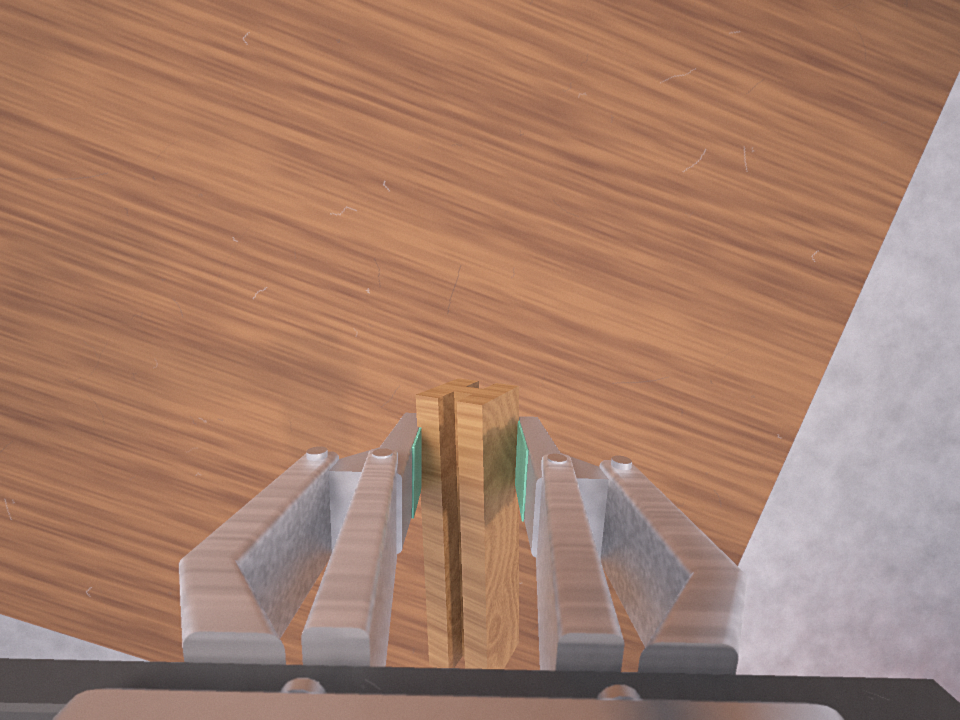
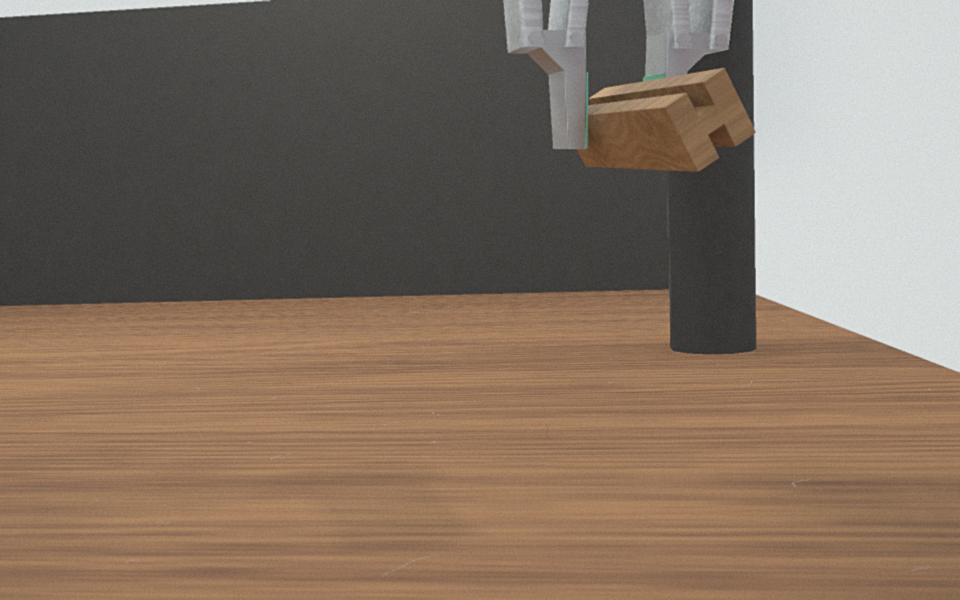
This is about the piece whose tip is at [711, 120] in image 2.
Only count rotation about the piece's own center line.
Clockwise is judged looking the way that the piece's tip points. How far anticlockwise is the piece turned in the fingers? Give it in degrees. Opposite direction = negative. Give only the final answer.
-31
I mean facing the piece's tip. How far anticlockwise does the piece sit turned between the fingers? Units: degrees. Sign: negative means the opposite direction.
31
